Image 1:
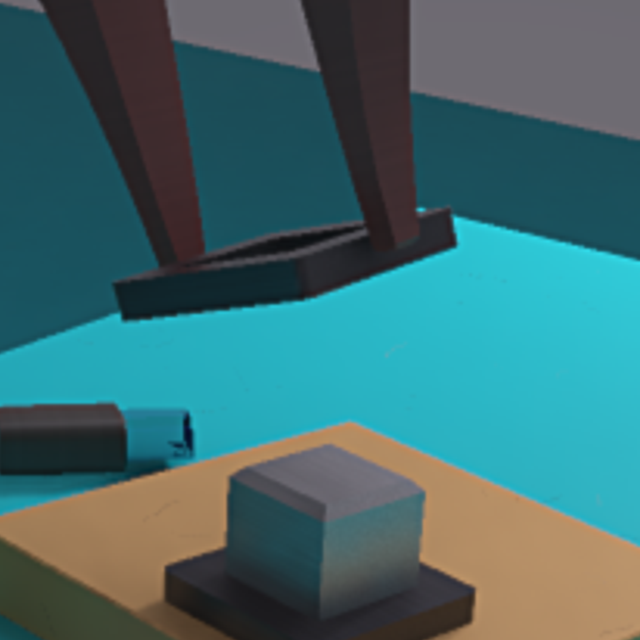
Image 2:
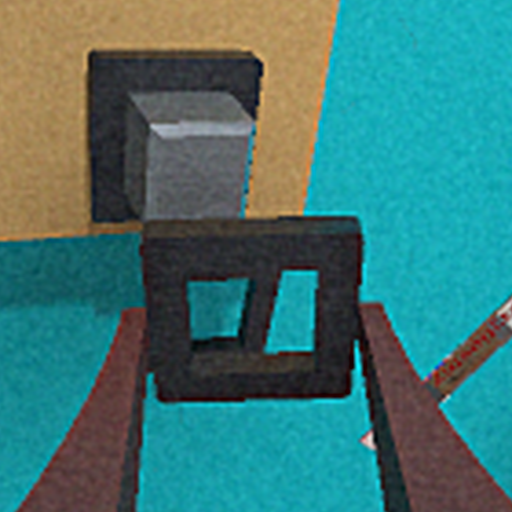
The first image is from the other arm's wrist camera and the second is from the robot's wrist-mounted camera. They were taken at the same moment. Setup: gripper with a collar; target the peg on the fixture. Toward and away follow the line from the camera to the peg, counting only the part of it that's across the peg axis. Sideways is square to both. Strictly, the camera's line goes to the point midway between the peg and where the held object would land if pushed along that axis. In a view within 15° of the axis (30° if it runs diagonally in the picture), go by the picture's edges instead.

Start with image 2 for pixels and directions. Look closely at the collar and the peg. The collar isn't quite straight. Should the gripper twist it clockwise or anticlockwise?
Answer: clockwise

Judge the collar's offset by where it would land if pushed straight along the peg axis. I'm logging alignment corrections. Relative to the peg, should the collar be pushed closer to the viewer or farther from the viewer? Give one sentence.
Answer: It should be pushed closer to the viewer.

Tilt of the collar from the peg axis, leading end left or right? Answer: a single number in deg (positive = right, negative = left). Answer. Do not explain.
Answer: 17.8

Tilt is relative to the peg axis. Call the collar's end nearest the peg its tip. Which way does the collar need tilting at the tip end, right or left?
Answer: Left
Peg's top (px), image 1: [328, 472]
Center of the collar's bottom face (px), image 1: [291, 284]
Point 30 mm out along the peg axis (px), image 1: [339, 299]
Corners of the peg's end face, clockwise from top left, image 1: [245, 466], [330, 443], [410, 479], [326, 504]
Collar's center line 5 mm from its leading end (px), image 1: [284, 252]
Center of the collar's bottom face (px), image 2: [252, 304]
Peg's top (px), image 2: [202, 179]
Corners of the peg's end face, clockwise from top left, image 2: [161, 136], [249, 134], [239, 217], [156, 222]
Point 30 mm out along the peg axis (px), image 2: [251, 246]
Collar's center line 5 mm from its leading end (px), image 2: [252, 320]
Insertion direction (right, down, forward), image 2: [-0.36, -0.57, 0.74]
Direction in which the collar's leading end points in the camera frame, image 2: [-0.03, -0.64, 0.77]
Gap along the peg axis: 34.0 mm
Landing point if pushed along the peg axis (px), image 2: [198, 223]
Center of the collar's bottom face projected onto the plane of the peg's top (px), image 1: [280, 486]

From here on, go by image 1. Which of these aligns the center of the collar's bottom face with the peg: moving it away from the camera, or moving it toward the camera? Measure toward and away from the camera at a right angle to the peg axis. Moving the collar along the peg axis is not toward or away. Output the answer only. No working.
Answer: Away

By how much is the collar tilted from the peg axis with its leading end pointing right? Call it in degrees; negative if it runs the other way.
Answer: 16.3

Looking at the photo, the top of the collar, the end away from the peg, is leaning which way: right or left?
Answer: left
